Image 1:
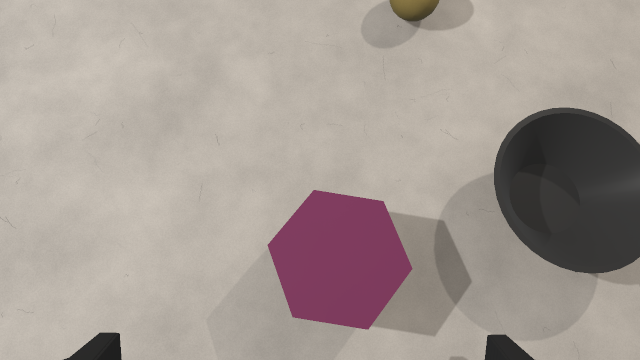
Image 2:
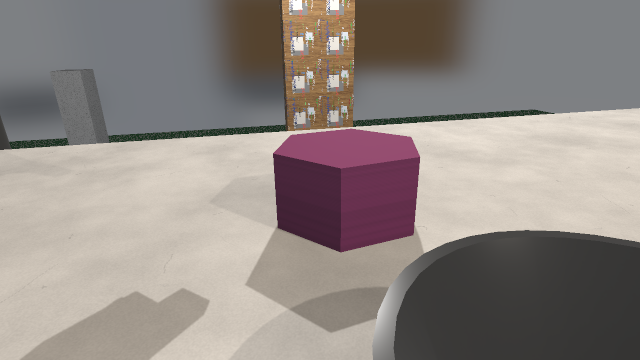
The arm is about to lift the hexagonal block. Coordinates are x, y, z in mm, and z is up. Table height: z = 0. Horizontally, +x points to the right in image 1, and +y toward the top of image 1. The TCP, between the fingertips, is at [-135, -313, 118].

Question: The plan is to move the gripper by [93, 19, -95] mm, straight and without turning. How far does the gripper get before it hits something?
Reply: About 110 mm
